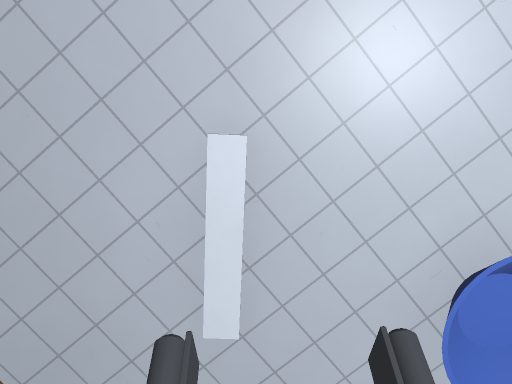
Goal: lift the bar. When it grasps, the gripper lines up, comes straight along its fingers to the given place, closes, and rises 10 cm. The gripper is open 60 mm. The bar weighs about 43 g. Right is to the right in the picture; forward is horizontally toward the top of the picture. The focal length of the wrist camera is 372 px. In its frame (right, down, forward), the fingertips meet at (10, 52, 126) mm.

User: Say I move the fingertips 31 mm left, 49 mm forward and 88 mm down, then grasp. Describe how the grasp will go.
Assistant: The fingers miss it, and close on air.

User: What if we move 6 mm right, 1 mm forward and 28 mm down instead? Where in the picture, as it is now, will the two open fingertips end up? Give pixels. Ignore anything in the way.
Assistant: (221, 304) and (367, 301)

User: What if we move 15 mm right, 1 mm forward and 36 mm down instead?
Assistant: (243, 295) and (381, 292)

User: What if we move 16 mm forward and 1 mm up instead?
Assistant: (194, 304) and (376, 299)

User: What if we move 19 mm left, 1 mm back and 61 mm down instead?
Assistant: (175, 278) and (295, 275)

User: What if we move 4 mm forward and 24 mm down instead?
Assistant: (204, 303) and (354, 299)

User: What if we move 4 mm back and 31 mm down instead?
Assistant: (206, 314) and (348, 310)

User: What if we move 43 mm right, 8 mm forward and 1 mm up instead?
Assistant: (325, 327) and (504, 322)
